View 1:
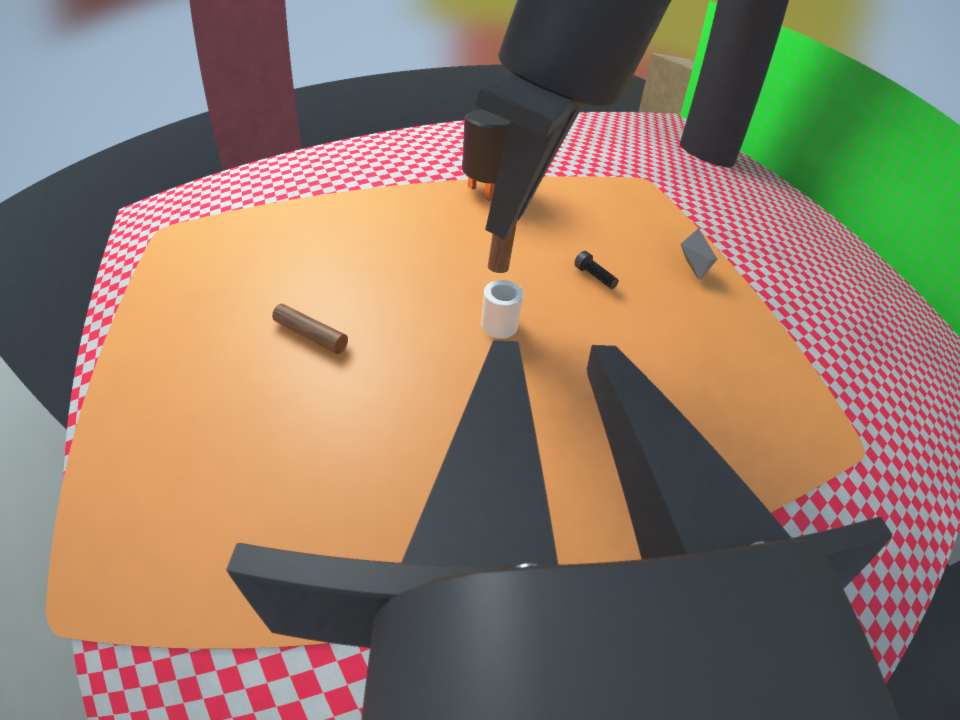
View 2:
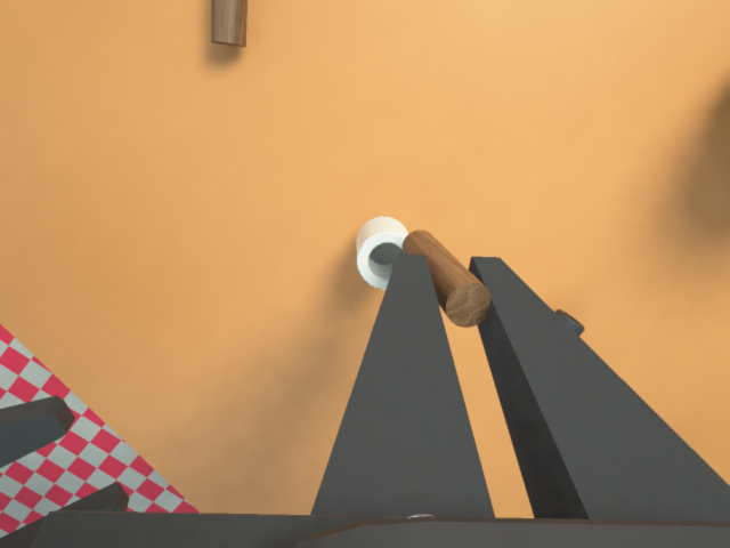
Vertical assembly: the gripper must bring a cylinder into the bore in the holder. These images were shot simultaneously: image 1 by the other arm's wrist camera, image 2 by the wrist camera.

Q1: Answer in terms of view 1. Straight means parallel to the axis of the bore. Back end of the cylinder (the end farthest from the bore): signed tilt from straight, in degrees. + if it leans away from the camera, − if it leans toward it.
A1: 6°
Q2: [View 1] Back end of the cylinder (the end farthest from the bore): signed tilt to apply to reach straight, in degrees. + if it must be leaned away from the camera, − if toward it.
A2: -6°
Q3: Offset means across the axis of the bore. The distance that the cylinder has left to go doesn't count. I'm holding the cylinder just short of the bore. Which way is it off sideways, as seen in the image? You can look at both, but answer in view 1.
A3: Left.
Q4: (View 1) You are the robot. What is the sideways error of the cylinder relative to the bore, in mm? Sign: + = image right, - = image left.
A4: -4 mm
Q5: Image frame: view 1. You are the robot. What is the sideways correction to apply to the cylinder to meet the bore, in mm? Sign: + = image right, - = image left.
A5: +4 mm
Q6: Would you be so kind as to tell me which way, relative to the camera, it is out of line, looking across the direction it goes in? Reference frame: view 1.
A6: Away from the camera
